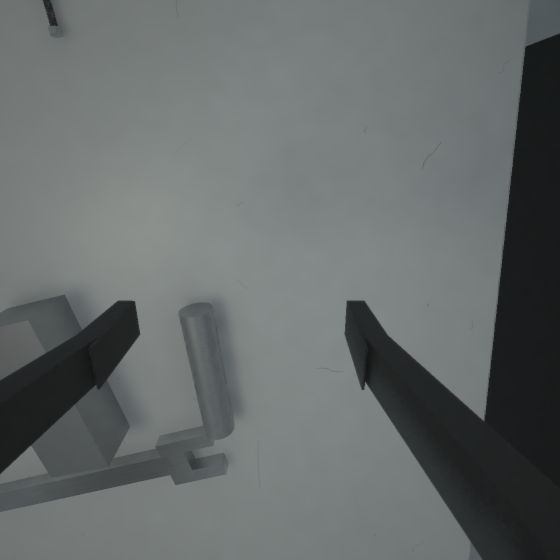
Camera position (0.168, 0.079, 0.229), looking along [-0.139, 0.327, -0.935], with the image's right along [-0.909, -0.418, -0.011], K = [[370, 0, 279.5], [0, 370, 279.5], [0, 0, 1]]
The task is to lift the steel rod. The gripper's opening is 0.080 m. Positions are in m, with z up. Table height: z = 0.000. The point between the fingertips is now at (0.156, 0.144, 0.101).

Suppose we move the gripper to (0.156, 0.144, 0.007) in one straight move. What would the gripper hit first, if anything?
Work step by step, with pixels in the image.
Path of the gripper's tip: (241, 317) to (257, 249)
Height above the table: 0.101 m to 0.007 m
Nothing is in the way.
Answer: Nothing
